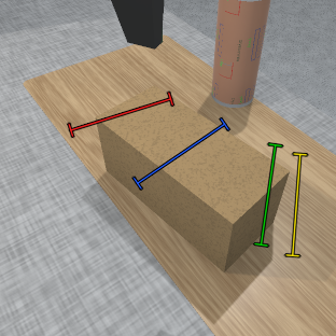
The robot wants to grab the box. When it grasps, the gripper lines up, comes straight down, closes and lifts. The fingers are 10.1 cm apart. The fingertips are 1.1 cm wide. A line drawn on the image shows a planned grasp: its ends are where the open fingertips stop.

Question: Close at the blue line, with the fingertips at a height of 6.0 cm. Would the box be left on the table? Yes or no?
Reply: No
